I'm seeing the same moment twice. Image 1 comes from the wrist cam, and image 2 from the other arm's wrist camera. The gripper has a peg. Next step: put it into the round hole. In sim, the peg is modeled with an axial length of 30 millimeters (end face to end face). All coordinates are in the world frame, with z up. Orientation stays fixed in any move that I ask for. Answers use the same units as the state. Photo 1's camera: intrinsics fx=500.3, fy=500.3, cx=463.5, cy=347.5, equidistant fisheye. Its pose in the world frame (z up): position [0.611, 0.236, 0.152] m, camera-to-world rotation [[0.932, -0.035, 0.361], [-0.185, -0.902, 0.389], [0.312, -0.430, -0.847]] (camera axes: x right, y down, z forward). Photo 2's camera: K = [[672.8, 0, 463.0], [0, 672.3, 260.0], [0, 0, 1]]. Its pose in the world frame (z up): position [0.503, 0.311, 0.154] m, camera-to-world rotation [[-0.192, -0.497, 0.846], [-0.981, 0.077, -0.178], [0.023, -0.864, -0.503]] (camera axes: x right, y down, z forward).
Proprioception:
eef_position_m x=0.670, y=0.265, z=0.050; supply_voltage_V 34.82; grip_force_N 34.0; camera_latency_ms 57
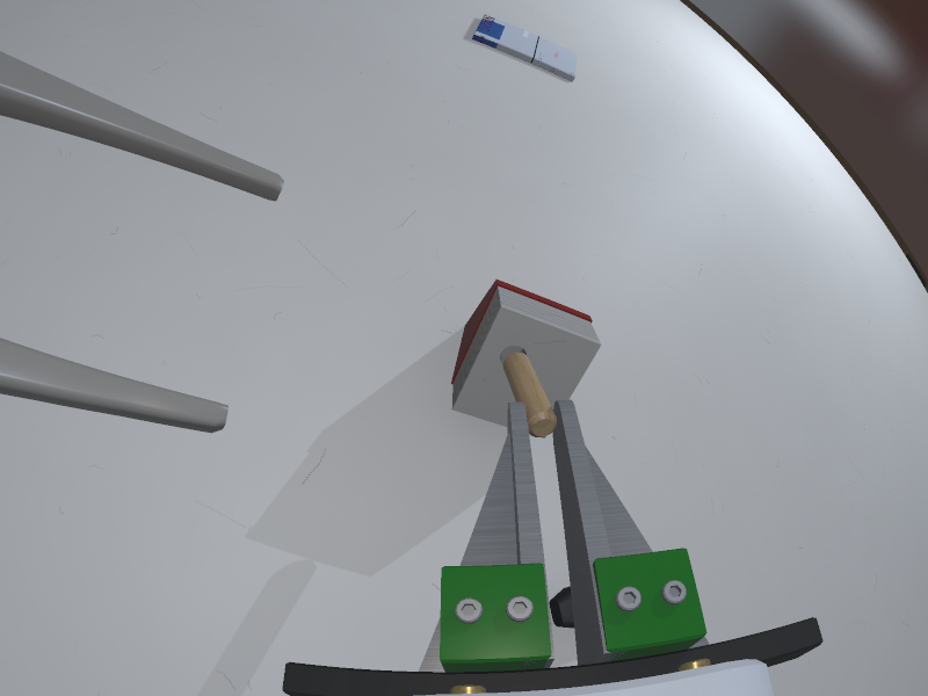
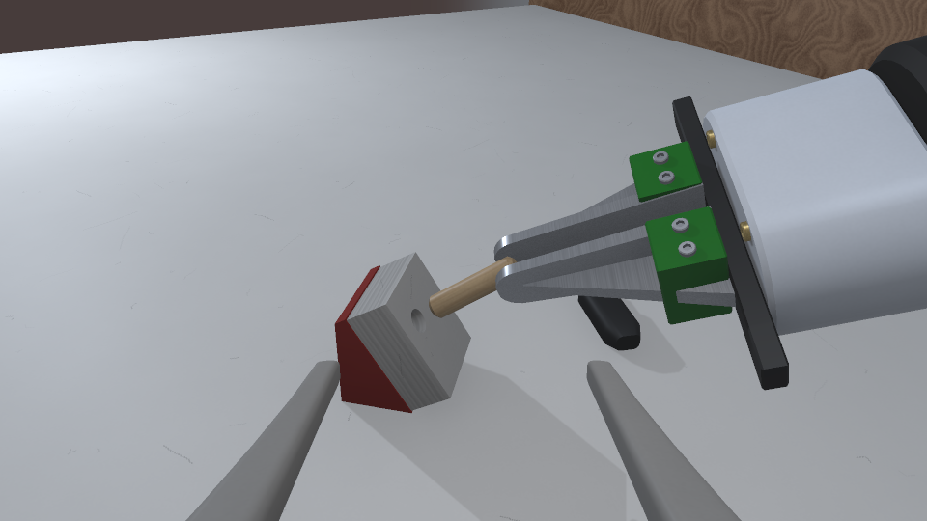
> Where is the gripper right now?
x=0.670, y=0.265, z=0.050
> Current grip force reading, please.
34.0 N
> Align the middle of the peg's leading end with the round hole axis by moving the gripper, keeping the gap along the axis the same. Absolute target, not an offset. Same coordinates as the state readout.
x=0.671, y=0.263, z=0.048
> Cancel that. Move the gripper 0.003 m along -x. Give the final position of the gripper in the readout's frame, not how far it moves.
x=0.667, y=0.265, z=0.050
